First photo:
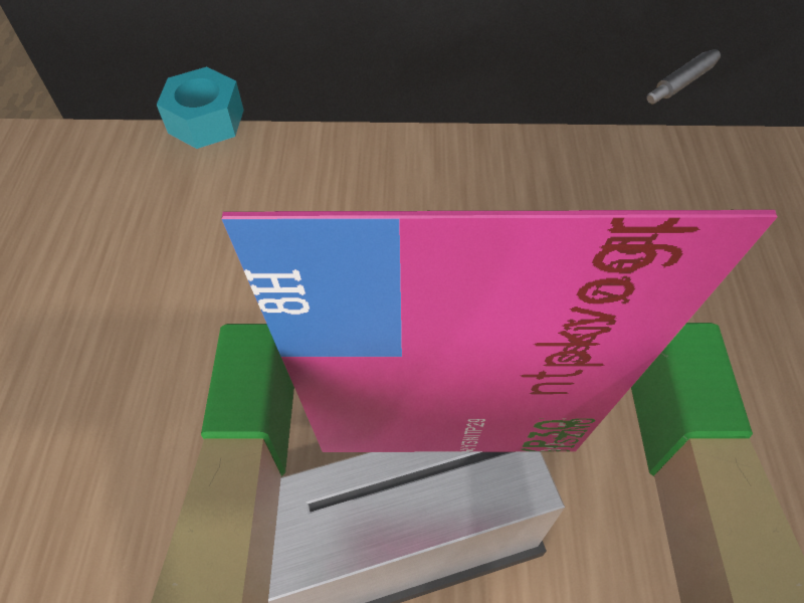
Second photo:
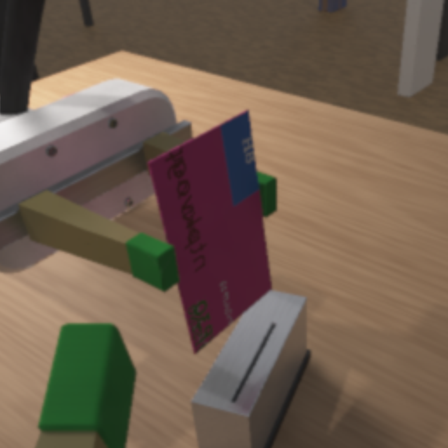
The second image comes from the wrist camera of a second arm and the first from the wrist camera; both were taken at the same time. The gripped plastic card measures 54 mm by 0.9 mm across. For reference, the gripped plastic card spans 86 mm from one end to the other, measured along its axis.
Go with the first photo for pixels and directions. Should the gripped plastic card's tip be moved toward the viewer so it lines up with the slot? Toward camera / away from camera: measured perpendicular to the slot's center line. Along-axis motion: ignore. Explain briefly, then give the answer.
The first photo: lower end at (448, 450), slot at (415, 475)
The second photo: lower end at (235, 319), slot at (254, 359)
Let g be the gap along the axis, d the offset away from the first photo's camera, and s the offset to the right in the first photo
s ≈ 7.1 mm
In the first photo it looks 5.6 mm out along the axis: 0.32 g + 0.95 d - 0.06 s = 5.6
In the second photo it looks 18.3 mm out along the axis: 0.71 g - 0.51 d - 0.48 s = 18.3
Solving: g = 28.3 mm, d = -3.2 mm
Answer: No
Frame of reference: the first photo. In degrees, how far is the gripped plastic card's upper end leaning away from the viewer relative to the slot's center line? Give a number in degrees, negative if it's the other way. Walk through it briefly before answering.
If it were straight, the gripped plastic card would be seen about 21° from end-on
It's seen about 16° from end-on
Its upper end leans 21 - 16 = 5° toward the viewer, so its lower end points away from the viewer
Answer: -5
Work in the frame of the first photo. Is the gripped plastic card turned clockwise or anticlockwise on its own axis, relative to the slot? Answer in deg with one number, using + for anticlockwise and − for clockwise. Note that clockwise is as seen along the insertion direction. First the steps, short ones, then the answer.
Across its lower end, its midline runs from (329, 450) to (568, 450)
Matched to the slot, that would run from (332, 485) to (559, 416)
So it's rolled about 17° clockwise
Answer: -17
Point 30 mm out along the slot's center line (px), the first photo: (417, 429)
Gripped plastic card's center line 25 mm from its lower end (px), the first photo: (456, 412)
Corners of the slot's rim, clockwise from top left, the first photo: (308, 502), (514, 441), (517, 449), (310, 511)
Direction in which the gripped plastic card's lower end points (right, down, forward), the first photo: [0.01, 0.47, 0.88]
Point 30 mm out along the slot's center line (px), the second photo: (251, 312)
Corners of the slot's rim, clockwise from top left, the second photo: (272, 323), (276, 324), (235, 401), (230, 400)
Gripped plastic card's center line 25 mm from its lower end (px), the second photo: (227, 273)
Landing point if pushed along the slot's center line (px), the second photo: (239, 364)
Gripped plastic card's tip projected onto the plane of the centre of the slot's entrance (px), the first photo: (442, 491)
